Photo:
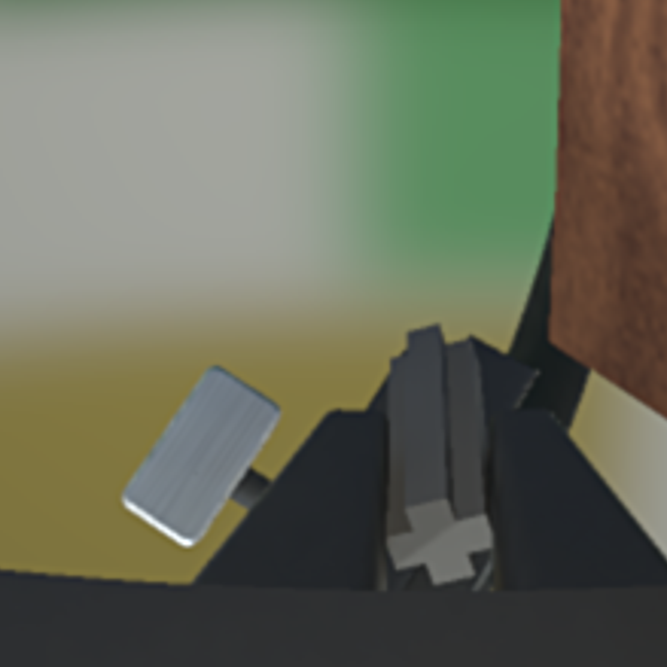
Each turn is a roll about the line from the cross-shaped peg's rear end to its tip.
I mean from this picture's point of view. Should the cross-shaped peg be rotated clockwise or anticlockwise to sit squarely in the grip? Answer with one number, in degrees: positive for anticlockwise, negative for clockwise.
-16
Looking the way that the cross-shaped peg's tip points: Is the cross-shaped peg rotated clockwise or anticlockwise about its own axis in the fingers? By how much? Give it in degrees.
16 deg anticlockwise
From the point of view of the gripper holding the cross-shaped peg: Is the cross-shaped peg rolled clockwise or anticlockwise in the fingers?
Anticlockwise
